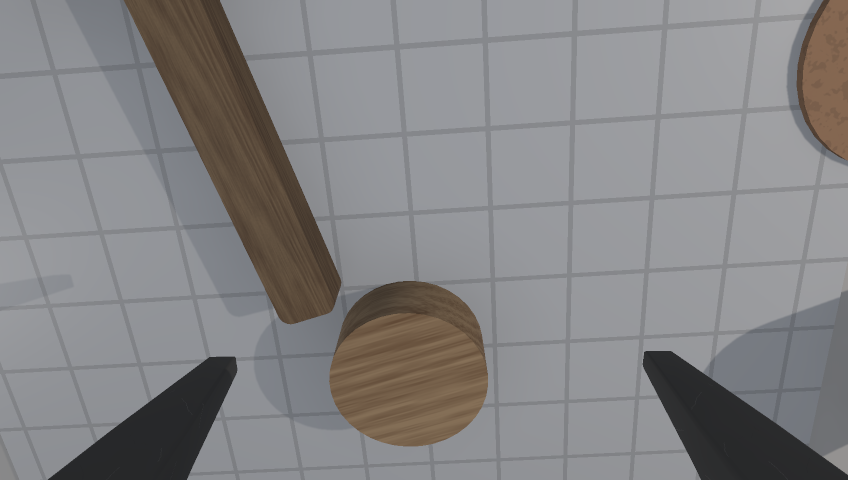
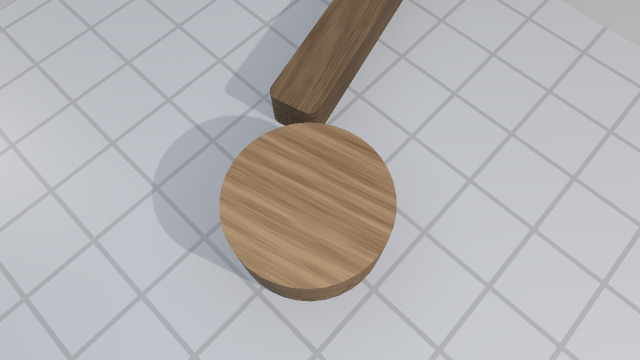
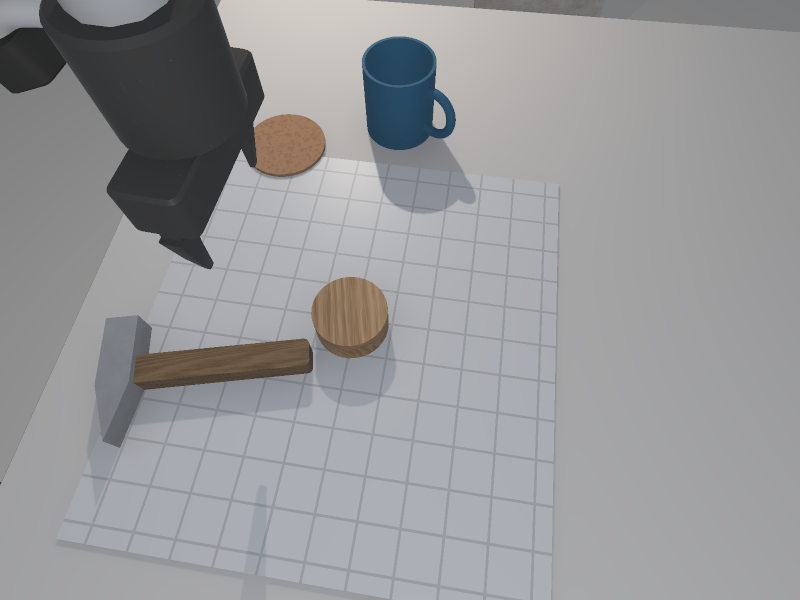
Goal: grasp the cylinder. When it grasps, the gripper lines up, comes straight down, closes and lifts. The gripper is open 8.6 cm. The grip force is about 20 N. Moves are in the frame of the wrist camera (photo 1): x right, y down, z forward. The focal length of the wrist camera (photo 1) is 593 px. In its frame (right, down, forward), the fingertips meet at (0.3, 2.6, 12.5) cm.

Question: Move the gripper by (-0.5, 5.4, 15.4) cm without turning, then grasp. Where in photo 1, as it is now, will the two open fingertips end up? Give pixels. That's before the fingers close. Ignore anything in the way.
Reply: (328, 410) and (510, 408)

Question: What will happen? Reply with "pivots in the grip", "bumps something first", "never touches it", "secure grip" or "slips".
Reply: slips

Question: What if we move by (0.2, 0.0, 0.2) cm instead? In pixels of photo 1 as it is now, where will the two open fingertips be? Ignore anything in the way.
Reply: (249, 361) and (649, 356)

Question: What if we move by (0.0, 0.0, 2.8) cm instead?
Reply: (270, 341) and (603, 336)

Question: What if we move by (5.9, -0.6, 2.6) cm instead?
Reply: (499, 319) and (838, 314)

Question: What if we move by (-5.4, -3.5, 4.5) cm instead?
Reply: (99, 211) and (397, 205)
